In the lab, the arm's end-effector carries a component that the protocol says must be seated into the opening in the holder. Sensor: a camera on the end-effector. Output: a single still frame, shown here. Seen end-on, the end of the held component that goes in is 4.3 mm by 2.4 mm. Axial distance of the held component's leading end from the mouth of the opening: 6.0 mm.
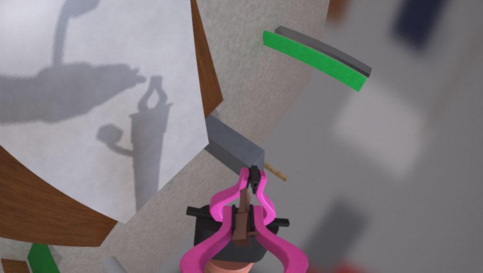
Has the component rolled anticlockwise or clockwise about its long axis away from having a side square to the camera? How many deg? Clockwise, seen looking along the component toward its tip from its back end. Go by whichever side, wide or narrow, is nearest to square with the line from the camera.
Unclear from this view: probably between 6° anticlockwise and 72° anticlockwise. I'd look again from closer, or from another side.
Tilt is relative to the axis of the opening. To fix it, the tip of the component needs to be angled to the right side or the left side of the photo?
It needs to be angled to the left side.
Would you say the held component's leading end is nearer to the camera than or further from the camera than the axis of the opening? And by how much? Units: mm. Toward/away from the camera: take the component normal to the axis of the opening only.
Nearer, 2.2 mm
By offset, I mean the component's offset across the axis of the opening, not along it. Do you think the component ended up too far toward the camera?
Yes
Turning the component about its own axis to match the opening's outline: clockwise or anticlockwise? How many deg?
Unclear from this view: probably between 80° clockwise and 14° clockwise. A closer look or another angle would help.
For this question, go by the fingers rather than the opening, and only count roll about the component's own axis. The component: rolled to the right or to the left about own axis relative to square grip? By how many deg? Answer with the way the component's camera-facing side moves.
Unclear from this view: probably between 29° left and 36° right. I'd look again from closer, or from another side.
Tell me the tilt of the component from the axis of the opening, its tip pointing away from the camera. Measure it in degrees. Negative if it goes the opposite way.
1
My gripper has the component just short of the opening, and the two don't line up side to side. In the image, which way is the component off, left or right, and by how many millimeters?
Left, 7.9 mm
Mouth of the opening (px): [255, 185]
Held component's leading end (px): [246, 189]
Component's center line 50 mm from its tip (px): [241, 241]
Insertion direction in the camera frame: [-0.01, -0.49, 0.87]
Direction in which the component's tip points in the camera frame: [0.08, -0.48, 0.87]
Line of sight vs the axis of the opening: 45°
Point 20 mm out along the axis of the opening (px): [256, 202]
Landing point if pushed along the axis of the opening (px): [245, 184]
